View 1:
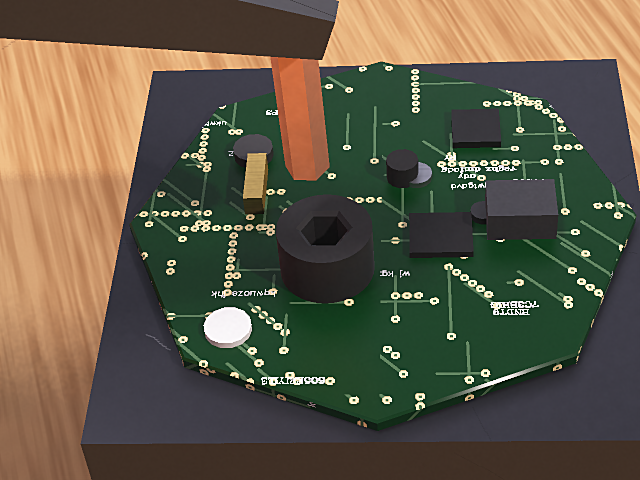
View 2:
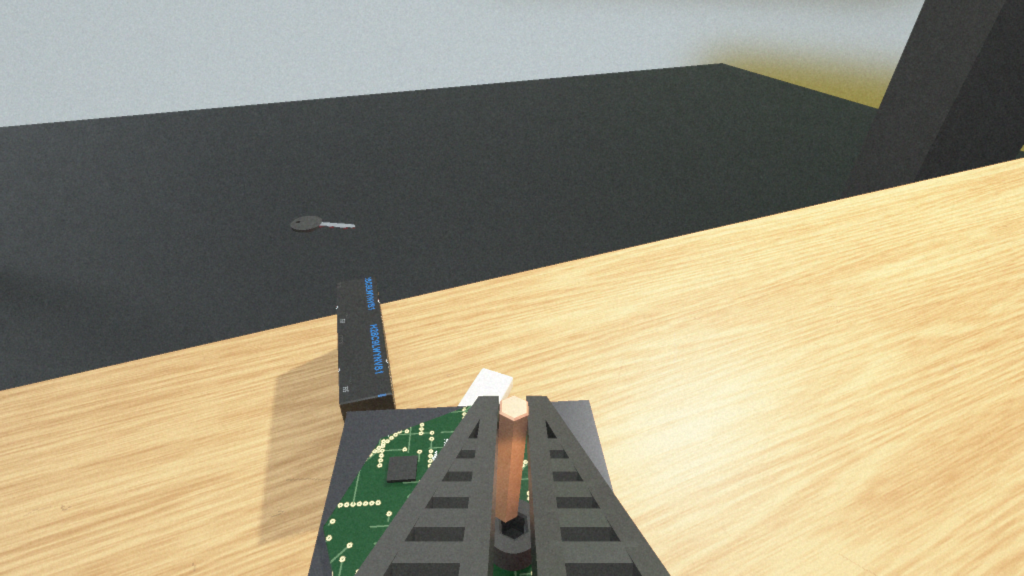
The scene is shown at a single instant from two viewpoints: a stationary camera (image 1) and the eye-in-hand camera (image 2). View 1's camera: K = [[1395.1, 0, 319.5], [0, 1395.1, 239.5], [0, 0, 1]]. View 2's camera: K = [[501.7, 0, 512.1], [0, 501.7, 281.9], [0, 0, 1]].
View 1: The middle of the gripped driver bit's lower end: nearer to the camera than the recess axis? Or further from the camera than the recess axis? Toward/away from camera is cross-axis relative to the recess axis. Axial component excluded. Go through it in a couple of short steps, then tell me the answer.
View 1: tip at (307, 168), recess at (324, 227)
View 2: tip at (505, 510), recess at (513, 524)
Let g be the gap along the axis, d the offset away from view 1's camera, and s the offset to the right in view 1
s ≈ -1.6 mm
In view 1 it looks 8.9 mm out along the axis: 0.71 g + 0.7 d = 8.9
In view 2 it looks -2.1 mm across the axis (right is positive): -0.98 d - 0.21 s = -2.1
Solving: g = 10.1 mm, d = 2.5 mm
So: further

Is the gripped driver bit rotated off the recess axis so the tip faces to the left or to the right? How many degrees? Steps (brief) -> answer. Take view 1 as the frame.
Tip at (307, 168)
20 mm back along its center line: (294, 63)
If it were straight, that would be at (297, 59)
The difference has a component of 2.9 px to the left
At about 7.39 px/mm, that's 2.9 / 7.39 = 0.4 mm
Its top leans asin(0.4 / 20) = 1° that way, so its tip points to the right
So: right, 1°

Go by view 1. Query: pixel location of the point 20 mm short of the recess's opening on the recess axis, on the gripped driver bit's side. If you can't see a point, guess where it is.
(315, 126)

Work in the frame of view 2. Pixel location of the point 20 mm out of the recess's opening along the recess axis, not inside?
(514, 478)

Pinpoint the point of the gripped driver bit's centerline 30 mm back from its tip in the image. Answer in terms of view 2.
(512, 431)

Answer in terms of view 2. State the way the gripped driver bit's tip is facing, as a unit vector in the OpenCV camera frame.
[-0.05, 0.81, 0.59]

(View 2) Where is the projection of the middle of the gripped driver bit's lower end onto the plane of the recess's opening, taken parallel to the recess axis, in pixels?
(505, 532)

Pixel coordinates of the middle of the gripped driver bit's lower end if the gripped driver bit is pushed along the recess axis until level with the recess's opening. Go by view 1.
(312, 217)
